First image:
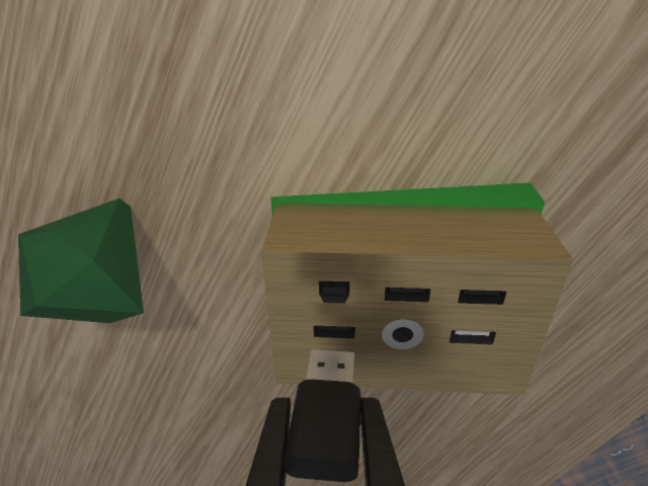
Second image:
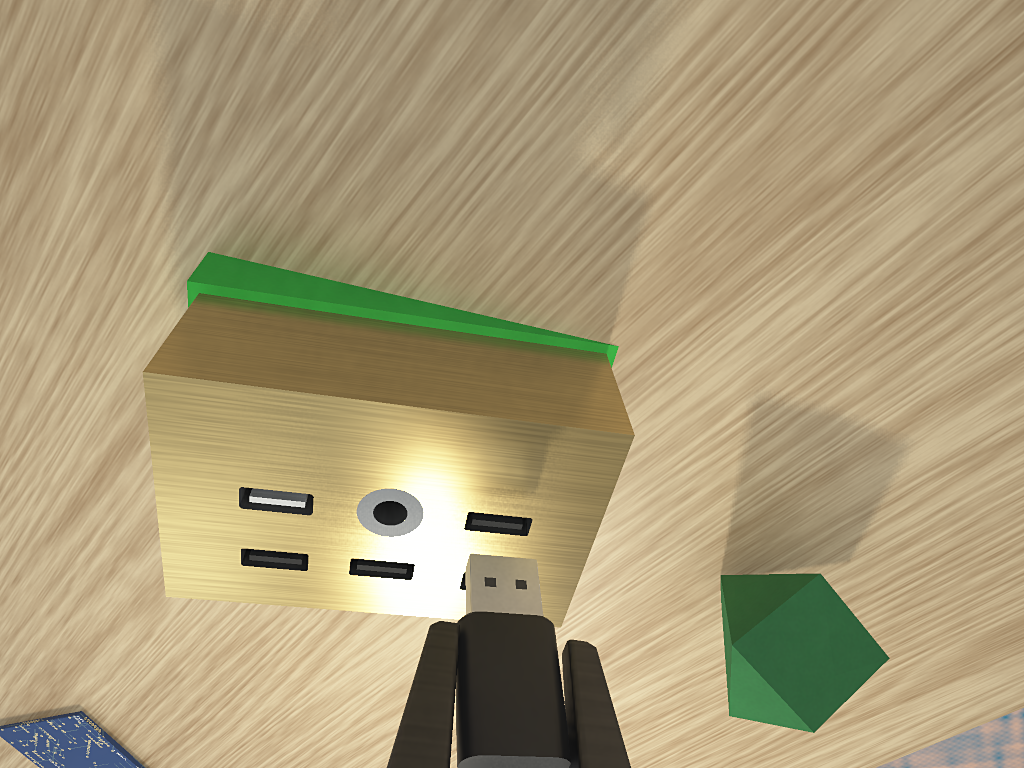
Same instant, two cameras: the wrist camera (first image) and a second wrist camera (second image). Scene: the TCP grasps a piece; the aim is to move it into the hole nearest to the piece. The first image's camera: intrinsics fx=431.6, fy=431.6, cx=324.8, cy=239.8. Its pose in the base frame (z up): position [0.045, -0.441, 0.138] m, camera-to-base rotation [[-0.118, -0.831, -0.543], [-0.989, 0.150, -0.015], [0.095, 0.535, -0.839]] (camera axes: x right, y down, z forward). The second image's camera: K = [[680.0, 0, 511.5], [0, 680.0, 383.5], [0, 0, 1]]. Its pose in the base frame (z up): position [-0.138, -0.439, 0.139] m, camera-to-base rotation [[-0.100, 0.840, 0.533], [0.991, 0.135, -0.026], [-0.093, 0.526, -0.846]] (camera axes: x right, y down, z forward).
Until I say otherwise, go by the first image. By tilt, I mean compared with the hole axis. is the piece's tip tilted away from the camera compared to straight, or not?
yes
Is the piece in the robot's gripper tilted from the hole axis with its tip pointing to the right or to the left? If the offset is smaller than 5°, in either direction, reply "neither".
neither
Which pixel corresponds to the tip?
(332, 356)
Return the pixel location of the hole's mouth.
(334, 332)
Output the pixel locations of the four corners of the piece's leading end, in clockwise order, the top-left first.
(310, 348), (354, 351), (353, 364), (311, 361)
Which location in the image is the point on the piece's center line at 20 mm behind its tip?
(326, 415)
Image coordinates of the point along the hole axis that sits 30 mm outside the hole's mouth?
(328, 422)
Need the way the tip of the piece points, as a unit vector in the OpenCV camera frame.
[0.09, -0.47, 0.88]
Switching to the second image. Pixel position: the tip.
(501, 563)
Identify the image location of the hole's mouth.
(498, 524)
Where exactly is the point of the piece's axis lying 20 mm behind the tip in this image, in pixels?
(508, 672)
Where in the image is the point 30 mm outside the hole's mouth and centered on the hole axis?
(507, 668)
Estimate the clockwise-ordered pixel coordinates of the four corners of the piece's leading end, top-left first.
(469, 552), (537, 558), (531, 573), (465, 568)
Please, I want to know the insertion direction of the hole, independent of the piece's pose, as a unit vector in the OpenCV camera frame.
[-0.06, -0.55, 0.83]
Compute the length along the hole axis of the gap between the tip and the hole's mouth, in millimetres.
9 mm
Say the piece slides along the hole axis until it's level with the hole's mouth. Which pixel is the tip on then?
(498, 524)
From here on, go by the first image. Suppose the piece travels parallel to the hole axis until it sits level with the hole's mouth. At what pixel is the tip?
(334, 332)
